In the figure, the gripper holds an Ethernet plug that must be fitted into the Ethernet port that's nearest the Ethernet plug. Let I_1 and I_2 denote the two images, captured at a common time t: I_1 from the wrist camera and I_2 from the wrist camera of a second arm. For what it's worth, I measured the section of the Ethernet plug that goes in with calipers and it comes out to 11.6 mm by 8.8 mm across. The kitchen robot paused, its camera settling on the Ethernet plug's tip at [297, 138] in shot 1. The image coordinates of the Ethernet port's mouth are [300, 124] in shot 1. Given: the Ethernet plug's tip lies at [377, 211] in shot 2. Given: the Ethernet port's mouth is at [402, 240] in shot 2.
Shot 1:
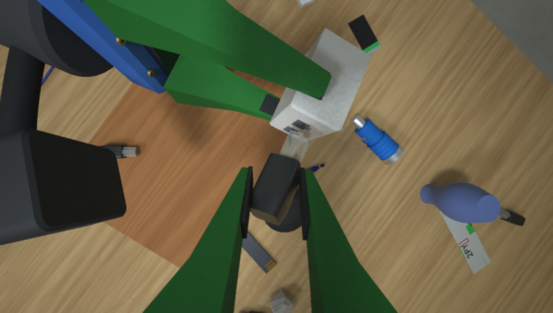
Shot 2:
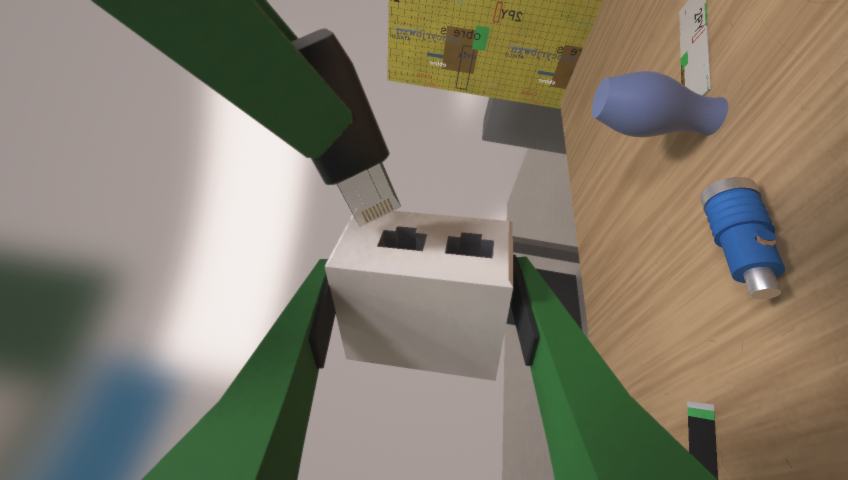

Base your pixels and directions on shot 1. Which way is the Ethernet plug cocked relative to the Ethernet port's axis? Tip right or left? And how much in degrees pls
0 degrees
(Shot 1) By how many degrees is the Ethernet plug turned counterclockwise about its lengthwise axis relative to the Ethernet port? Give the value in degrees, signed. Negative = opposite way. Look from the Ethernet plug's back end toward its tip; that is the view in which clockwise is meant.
32
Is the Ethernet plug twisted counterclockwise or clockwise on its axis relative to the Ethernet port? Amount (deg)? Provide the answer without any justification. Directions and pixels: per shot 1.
counterclockwise, 32 degrees
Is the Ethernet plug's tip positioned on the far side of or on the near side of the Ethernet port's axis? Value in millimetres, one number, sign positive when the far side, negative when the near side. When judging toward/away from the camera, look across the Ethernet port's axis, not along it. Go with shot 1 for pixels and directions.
-6.0
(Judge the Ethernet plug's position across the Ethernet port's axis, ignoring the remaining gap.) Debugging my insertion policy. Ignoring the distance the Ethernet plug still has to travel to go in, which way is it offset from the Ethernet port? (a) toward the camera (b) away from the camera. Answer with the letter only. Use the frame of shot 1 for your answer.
a
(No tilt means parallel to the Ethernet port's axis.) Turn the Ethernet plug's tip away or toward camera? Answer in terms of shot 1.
toward
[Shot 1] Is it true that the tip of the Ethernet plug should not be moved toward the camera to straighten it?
No
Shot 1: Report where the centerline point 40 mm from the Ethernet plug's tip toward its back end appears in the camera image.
[265, 213]
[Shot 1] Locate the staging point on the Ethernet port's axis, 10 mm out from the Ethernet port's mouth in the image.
[292, 142]
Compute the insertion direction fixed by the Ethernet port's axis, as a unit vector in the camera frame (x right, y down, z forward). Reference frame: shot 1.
[0.41, -0.90, 0.15]
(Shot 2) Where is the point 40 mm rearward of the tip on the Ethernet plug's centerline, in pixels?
[300, 52]
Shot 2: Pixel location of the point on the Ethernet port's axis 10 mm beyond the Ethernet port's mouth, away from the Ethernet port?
[400, 209]
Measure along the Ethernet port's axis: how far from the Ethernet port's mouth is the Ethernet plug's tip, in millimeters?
8.6 mm
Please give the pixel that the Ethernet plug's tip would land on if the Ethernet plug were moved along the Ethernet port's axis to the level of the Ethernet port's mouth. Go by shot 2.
[380, 237]
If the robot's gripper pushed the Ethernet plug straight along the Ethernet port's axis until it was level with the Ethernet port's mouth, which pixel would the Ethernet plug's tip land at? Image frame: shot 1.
[304, 122]
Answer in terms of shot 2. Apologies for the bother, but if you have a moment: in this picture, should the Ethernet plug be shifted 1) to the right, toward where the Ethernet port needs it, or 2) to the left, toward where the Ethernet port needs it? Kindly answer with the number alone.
1
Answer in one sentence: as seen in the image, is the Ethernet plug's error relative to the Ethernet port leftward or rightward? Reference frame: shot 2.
Its error is leftward.
